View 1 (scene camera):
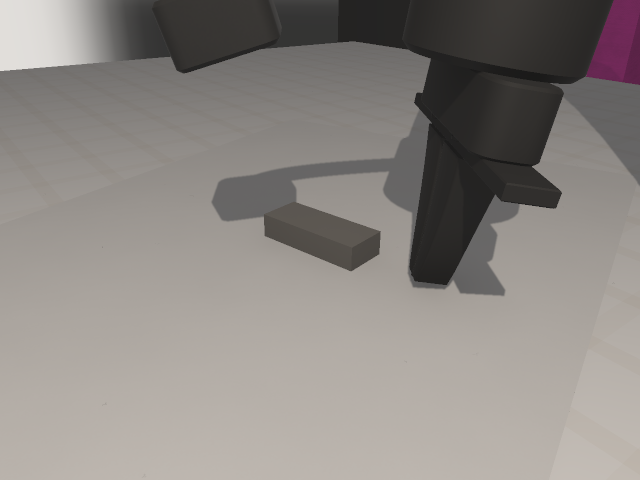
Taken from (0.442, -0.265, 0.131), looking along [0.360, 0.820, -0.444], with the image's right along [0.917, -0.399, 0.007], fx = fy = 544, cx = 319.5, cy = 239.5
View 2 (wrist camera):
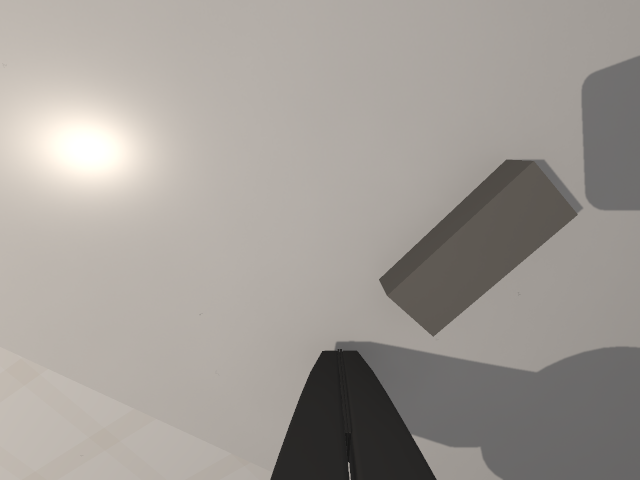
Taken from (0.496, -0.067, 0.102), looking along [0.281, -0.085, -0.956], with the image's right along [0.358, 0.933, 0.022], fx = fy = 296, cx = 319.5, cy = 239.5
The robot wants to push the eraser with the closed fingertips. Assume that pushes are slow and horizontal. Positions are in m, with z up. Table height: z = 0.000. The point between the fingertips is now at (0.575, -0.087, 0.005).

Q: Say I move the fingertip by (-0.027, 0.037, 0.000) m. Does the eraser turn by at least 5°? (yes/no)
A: yes

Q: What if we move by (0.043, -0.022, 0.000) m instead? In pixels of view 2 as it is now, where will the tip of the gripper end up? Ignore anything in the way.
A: (324, 454)

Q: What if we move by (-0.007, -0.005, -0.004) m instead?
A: (319, 347)

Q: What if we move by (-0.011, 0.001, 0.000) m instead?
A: (333, 340)
